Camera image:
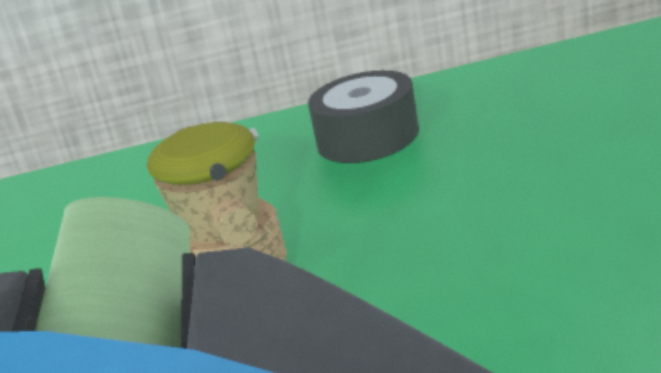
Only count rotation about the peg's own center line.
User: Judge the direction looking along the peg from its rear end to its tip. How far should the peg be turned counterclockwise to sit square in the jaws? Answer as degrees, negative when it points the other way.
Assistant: 16.8
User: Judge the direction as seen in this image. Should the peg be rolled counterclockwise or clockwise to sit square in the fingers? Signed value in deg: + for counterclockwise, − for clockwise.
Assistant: 16.8
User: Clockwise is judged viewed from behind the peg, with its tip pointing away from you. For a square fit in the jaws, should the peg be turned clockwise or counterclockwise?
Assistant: Counterclockwise
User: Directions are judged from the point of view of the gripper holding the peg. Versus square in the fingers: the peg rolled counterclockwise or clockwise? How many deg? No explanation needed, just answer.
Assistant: 16.8 deg clockwise
